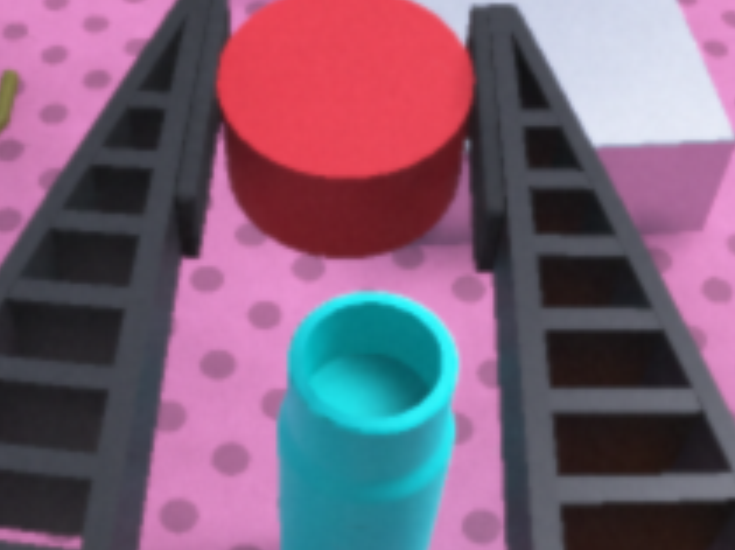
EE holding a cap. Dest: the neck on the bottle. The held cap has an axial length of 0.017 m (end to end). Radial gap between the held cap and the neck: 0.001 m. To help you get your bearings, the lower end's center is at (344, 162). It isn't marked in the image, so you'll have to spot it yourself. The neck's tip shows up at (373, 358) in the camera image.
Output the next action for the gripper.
Swing the cap's tail end 5 degrees away from the camera, pivoting on its lower end. Move the cap 5.9 mm right and 7.1 mm toward the camera. Then push it straight on.

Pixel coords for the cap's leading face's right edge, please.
(461, 168)

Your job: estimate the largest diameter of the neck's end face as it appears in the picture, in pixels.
165

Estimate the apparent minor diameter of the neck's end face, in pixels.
136

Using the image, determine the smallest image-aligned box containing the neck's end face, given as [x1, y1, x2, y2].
[290, 292, 454, 429]

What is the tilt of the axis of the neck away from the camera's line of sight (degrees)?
33

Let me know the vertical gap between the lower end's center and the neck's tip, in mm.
34.2

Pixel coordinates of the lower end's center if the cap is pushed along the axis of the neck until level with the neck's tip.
(336, 316)
